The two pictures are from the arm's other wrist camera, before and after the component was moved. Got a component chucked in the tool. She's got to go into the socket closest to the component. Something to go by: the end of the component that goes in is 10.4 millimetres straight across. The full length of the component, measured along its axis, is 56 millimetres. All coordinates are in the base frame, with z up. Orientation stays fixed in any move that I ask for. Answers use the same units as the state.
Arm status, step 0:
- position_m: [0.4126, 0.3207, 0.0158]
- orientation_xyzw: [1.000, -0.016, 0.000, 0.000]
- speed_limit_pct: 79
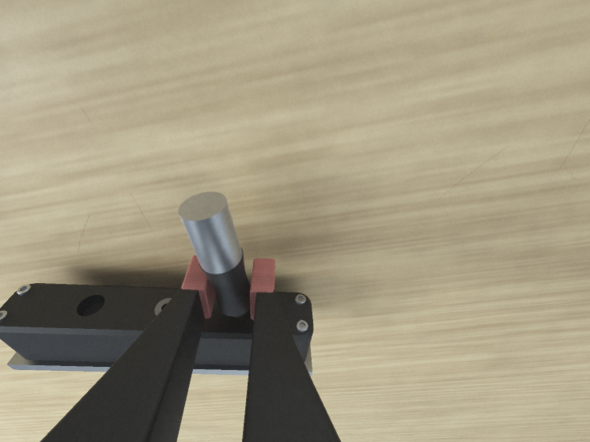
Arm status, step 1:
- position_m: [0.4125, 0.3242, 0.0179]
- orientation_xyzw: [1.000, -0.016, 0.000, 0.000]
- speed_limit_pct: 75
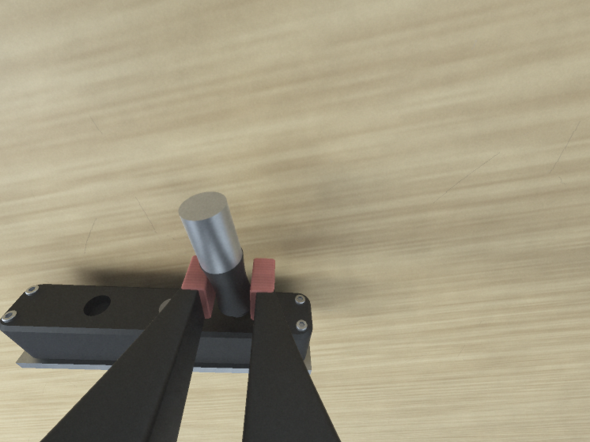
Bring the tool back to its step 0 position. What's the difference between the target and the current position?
[0.0001, -0.0035, -0.0021]
